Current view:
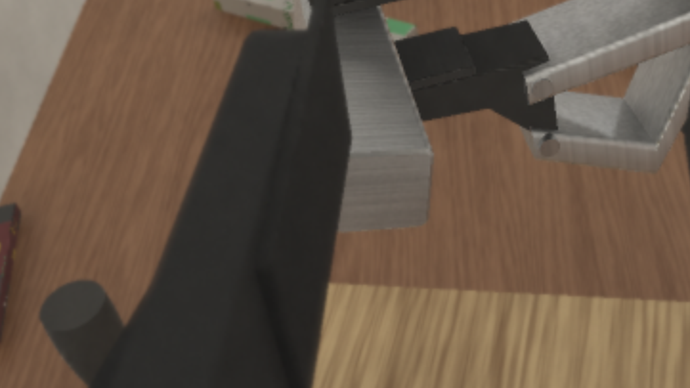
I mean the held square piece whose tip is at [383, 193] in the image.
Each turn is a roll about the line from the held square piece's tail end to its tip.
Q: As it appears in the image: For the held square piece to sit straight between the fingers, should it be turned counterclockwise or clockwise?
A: Counterclockwise

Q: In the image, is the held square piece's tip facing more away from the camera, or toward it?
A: Toward

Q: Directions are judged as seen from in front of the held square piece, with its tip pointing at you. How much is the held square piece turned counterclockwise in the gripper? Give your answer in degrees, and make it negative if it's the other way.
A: -14

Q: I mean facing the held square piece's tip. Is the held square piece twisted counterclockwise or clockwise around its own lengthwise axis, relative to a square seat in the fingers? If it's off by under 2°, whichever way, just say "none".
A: Clockwise
